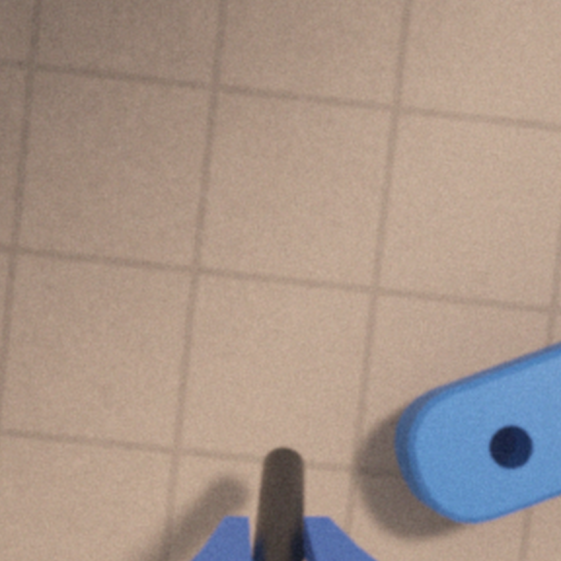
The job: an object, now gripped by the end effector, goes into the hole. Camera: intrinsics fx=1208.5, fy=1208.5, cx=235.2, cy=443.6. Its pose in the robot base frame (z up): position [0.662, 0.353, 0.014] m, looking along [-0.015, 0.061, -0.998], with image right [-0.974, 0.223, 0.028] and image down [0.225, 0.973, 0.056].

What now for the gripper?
Tilt the object's back end 4.9° to the right and 14.6° toward the top of the picture, pivoting on its tip. Move the object 35 mm to the right and 3 mm toward the top of the picture. Then slide it straight in.
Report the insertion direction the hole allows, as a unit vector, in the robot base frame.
[0.00, 0.00, -1.00]
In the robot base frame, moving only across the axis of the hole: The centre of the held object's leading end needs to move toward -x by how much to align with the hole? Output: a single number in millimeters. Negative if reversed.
35
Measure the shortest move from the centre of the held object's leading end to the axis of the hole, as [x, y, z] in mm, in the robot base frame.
[-35.1, 5.0, 0.0]
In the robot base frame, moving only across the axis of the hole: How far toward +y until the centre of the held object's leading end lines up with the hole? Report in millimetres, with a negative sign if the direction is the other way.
5
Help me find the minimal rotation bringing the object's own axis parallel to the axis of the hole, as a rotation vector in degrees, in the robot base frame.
[13, -8, 0]
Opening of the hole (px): x=511, y=447
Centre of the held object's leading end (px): x=283, y=467
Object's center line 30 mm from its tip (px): x=278, y=542
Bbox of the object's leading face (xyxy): [262, 447, 305, 487]
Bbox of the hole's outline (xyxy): [489, 425, 533, 469]
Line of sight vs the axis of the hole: 14.8°
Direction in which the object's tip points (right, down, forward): [0.06, -0.31, 0.95]
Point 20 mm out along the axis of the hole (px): x=548, y=455
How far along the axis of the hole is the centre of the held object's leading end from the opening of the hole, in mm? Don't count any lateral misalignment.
Hard to tell when looking along the axis: roughly 0 to 7 mm. A side view would settle it.
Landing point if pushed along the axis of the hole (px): x=283, y=467
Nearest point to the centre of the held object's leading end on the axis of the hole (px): x=512, y=447
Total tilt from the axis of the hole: 15.4°
